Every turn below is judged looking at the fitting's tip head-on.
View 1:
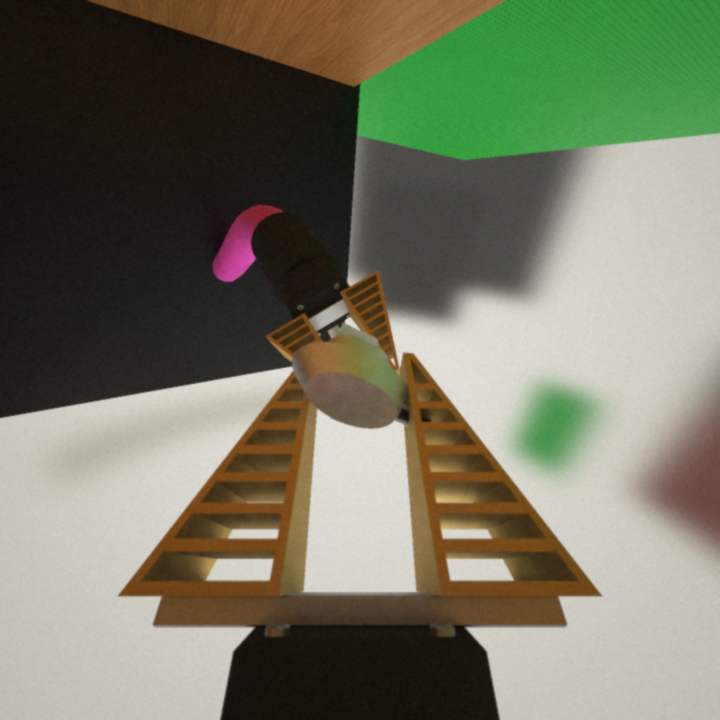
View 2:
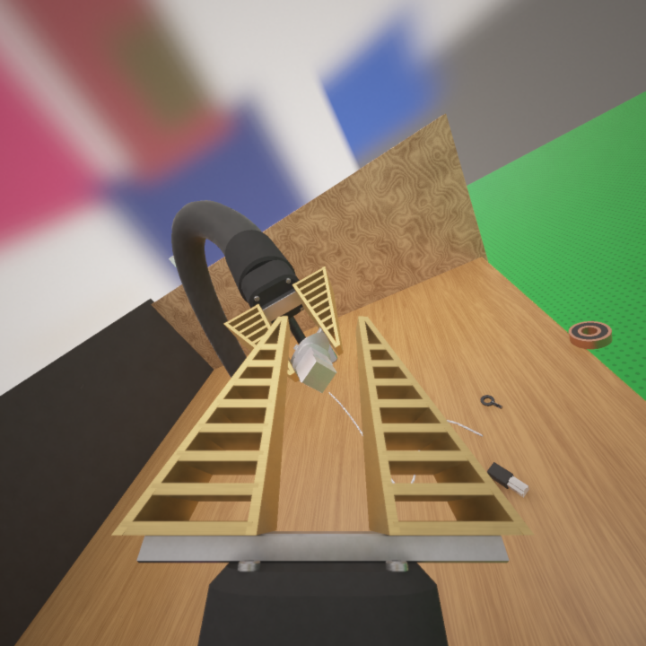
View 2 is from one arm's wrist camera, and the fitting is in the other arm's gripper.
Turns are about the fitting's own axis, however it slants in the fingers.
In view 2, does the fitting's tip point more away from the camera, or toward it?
Toward
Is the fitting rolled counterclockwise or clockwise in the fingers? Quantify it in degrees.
Counterclockwise, 27°
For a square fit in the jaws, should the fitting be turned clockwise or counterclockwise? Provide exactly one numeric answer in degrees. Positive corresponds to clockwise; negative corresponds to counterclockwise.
+27
